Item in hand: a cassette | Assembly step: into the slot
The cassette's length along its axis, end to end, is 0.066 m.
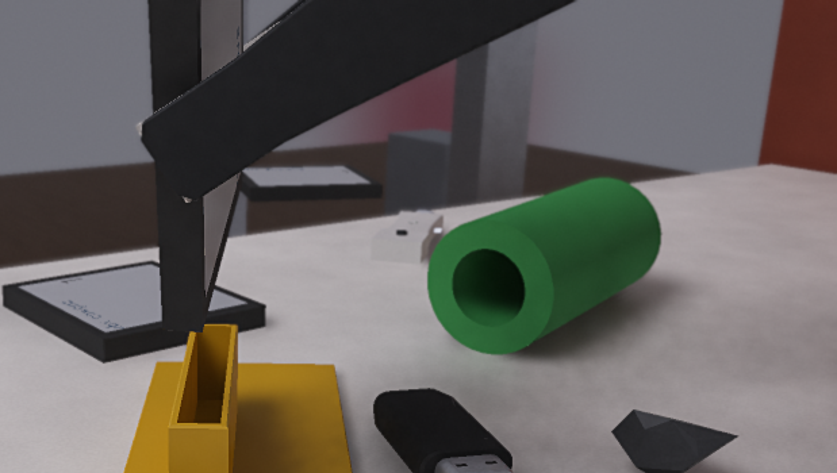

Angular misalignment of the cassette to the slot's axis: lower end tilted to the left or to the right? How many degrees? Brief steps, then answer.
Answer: Lower end at (206, 249)
30 mm back along its center line: (204, 107)
If it were straight, that would be at (206, 95)
The difference has a component of 1.8 px to the left
At about 5.41 px/mm, that's 1.8 / 5.41 = 0.3 mm
Its top leans asin(0.3 / 30) = 1° that way, so its lower end points to the right
Answer: Right, 1°
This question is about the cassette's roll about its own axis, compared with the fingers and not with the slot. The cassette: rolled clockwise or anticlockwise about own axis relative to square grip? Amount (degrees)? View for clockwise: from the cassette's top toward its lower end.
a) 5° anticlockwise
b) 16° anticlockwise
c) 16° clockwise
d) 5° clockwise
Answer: d
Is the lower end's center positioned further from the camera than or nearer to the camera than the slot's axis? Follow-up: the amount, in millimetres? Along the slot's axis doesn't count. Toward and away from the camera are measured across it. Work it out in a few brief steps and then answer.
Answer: Lower end at (206, 249), slot at (207, 368)
Gap along the axis ≈ 26.5 mm
Pushed straight in, it lands at (206, 375)
Its miss has a component of 7.0 px nearer to the camera
Scale that way ≈ 1.7 px/mm
Offset = 7.0 / 1.7 = 4.1 mm
Answer: Nearer, 4.1 mm
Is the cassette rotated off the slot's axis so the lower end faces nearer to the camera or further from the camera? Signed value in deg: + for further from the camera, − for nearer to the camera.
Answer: 17
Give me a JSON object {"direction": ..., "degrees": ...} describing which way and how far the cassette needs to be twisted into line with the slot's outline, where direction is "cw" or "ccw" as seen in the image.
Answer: {"direction": "ccw", "degrees": 6}
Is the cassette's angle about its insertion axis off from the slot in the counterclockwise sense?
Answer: No.
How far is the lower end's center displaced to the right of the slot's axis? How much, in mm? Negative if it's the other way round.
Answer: -0.1
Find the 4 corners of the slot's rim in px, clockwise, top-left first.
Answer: (197, 325), (231, 326), (220, 423), (176, 423)
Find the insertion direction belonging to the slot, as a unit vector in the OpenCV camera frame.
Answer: [-0.01, 0.95, 0.30]
